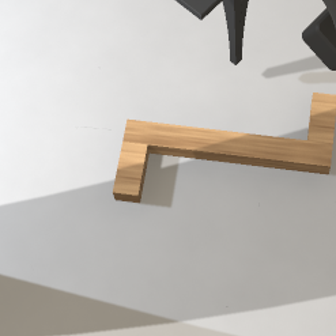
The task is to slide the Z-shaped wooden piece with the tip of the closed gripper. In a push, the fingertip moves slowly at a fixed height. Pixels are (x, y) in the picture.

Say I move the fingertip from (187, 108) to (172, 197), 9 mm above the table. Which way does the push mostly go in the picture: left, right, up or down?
down

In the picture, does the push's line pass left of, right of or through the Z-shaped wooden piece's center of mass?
Left of it

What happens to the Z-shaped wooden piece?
It slides, and turns counterclockwise by about 35° (seen from above).
